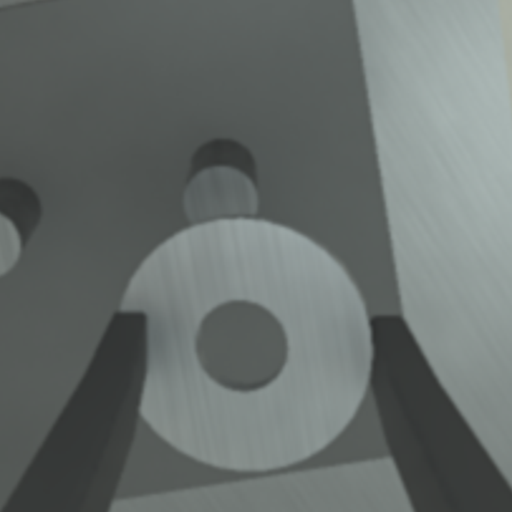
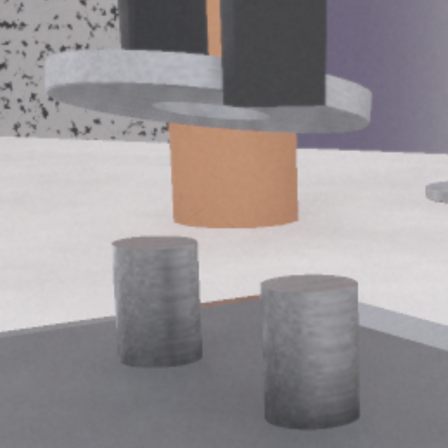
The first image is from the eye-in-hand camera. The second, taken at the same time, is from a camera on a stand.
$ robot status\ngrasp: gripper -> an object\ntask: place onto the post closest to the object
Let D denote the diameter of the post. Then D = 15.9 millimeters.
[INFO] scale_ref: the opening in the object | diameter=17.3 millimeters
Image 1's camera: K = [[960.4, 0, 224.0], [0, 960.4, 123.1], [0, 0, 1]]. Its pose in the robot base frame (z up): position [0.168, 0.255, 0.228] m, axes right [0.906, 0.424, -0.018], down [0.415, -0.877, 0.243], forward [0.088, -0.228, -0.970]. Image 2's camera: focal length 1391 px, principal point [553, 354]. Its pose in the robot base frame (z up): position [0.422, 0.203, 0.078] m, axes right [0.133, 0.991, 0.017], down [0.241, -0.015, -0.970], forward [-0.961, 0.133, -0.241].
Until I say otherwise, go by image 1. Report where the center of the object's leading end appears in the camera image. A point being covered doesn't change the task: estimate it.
[244, 338]
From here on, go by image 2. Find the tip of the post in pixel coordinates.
[309, 283]
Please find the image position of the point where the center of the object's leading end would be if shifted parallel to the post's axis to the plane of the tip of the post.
[219, 298]
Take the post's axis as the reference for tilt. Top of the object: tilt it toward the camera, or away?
Toward
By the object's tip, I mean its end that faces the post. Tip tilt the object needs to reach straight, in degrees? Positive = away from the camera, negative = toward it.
+11°
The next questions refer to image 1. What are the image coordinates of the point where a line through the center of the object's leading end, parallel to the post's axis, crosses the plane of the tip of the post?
[244, 277]
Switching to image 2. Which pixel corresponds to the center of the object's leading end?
[211, 111]
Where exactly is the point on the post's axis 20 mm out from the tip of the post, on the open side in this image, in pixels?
[306, 161]
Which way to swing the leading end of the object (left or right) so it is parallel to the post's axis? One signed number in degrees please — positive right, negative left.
+5
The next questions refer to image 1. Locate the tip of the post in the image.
[220, 202]
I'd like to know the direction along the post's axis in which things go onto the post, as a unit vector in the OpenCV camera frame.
[0.02, -0.24, 0.97]
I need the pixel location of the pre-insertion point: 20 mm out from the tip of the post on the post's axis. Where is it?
[218, 235]
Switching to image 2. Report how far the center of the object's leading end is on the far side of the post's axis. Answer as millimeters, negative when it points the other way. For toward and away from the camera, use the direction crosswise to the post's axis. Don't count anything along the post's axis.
-11.0
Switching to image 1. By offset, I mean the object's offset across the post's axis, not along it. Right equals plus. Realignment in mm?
-5.6 mm
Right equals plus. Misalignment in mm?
5.6 mm
